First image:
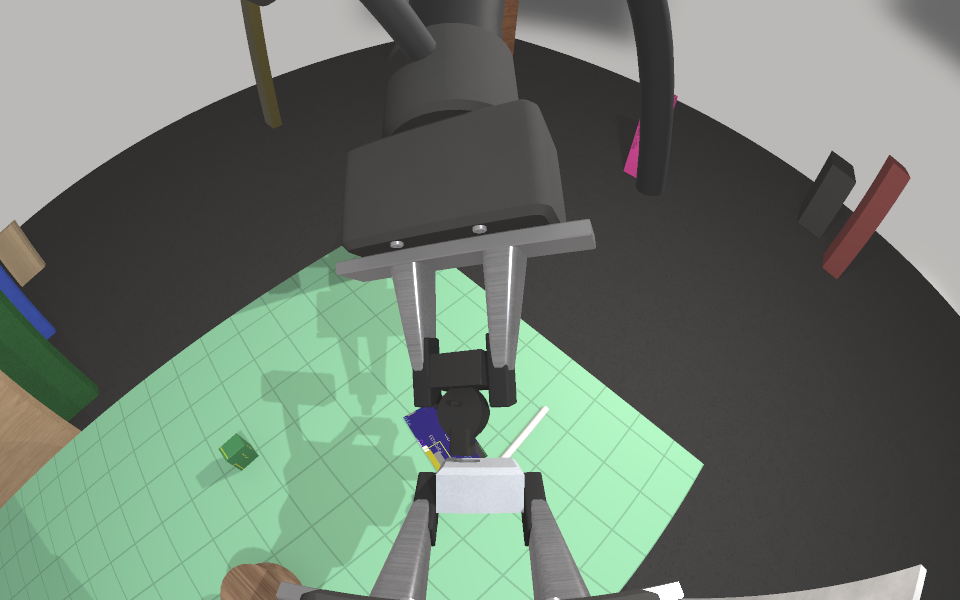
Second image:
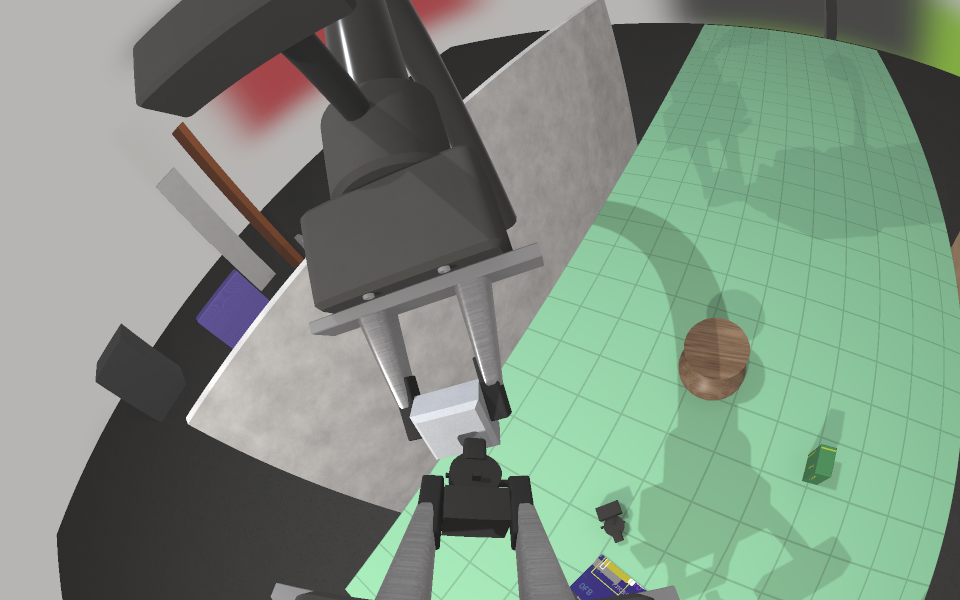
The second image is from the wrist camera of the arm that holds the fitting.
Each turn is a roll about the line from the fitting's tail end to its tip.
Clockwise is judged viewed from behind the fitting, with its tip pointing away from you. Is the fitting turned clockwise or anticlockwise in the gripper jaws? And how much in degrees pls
7° clockwise

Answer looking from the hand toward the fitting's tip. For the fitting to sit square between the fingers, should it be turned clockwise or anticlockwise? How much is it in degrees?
7° anticlockwise

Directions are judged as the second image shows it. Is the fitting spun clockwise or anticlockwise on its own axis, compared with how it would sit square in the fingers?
clockwise
